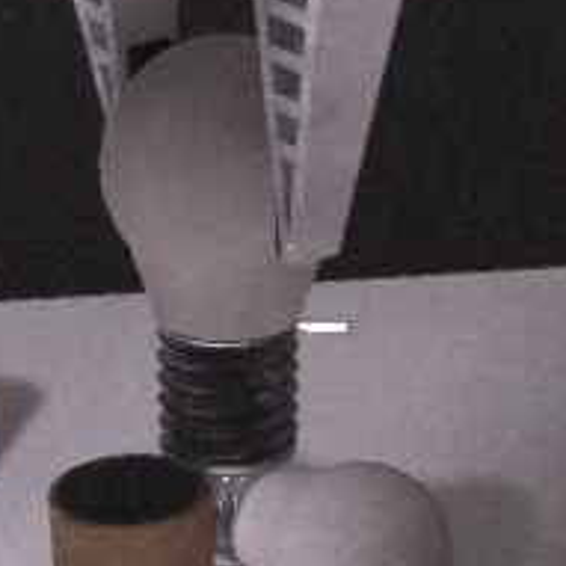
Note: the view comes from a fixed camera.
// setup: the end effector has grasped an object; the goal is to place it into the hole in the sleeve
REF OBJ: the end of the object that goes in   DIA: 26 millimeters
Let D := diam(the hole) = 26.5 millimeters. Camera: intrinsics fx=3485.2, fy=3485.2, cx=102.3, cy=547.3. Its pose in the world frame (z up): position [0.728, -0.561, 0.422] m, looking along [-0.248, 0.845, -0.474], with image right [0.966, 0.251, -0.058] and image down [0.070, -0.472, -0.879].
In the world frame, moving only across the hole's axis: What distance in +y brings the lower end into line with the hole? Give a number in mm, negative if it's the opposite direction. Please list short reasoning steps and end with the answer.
Move right ≈ -18.2 mm, along [0.97, 0.26, 0.00]
Move away from the camera ≈ -11.1 mm, along [-0.26, 0.97, 0.00]
y: -18.2 × 0.26 + -11.1 × 0.97 = -15.5 mm
Answer: -15.5
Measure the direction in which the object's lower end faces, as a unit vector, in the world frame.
[-0.02, -0.09, -1.00]
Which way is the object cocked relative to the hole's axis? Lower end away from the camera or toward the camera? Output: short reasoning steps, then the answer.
If it were straight, the object would be seen about 63° from end-on
It's seen about 68° from end-on
Its back end leans 68 - 63 = 5° away from the camera, so its lower end points toward the camera
Answer: toward
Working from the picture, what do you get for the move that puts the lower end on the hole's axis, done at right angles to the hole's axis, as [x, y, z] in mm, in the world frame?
[-14.8, -15.4, 0.0]
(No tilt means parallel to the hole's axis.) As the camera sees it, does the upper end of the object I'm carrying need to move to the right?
No
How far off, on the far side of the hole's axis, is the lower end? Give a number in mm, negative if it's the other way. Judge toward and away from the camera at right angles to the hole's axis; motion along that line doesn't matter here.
11.1
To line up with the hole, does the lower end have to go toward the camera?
yes
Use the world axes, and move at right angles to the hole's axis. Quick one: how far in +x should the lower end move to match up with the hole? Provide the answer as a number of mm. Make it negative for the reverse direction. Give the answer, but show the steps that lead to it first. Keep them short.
Move right ≈ -18.2 mm, along [0.97, 0.26, 0.00]
Move away from the camera ≈ -11.1 mm, along [-0.26, 0.97, 0.00]
x: -18.2 × 0.97 + -11.1 × -0.26 = -14.8 mm
Answer: -14.8
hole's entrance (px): (129, 489)
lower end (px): (228, 450)
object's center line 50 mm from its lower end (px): (227, 187)
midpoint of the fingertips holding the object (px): (225, 210)
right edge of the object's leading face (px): (293, 449)
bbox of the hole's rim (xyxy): [56, 456, 202, 524]
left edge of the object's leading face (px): (163, 451)
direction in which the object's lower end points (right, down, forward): [0.02, 0.91, 0.40]
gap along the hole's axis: 1.2 mm
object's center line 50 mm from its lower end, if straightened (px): (216, 195)
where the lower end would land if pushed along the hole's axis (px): (228, 456)
